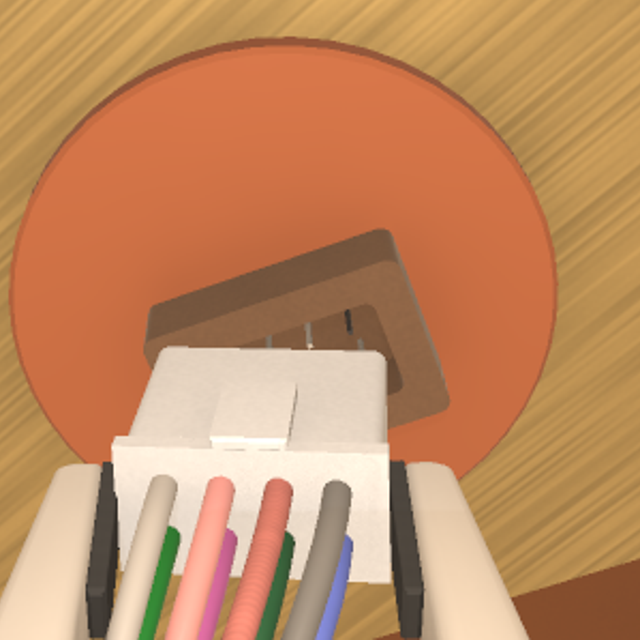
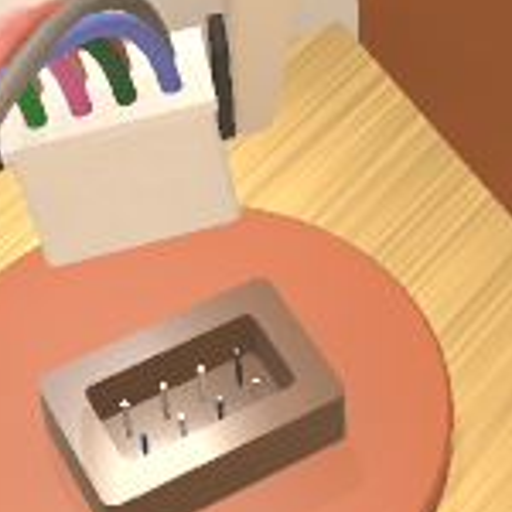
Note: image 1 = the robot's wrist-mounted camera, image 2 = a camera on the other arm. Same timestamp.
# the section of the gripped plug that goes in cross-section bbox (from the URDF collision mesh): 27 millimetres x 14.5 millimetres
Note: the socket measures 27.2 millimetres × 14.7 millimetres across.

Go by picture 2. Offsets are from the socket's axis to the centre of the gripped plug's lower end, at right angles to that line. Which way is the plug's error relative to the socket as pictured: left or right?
Left
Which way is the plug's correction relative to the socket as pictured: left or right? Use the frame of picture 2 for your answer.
Right
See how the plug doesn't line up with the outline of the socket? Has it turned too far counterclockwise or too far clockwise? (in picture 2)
clockwise
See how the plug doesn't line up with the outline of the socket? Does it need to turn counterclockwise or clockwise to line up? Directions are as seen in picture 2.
counterclockwise
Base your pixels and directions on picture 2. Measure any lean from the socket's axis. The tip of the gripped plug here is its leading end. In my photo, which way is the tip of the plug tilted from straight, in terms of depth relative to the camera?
Toward the camera
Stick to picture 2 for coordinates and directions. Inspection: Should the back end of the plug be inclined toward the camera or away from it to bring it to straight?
The back end should be inclined 3° toward the camera.
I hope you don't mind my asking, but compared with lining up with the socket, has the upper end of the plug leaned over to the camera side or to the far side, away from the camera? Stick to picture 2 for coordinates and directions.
Far side
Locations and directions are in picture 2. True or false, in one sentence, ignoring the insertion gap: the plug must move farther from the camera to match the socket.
False, it must not move farther from the camera.
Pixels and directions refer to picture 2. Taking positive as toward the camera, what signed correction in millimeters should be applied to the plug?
+11.7 mm
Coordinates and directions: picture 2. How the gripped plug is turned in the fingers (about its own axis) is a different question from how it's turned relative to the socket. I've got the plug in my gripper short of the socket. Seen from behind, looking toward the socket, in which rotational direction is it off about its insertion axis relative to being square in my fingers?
Counter-clockwise
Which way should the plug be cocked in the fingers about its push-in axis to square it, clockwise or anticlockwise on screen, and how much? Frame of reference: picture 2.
clockwise, 2°
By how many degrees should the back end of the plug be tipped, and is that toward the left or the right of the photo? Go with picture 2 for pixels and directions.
7°, toward the right.
